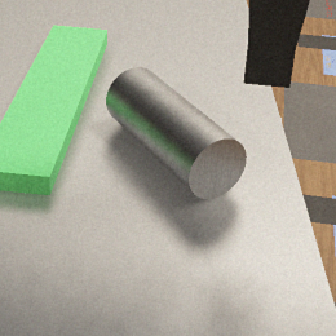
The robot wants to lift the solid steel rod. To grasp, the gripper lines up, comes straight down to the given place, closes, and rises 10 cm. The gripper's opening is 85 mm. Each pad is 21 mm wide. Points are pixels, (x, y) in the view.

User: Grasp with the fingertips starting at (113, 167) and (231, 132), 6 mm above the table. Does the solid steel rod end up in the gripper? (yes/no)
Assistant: yes
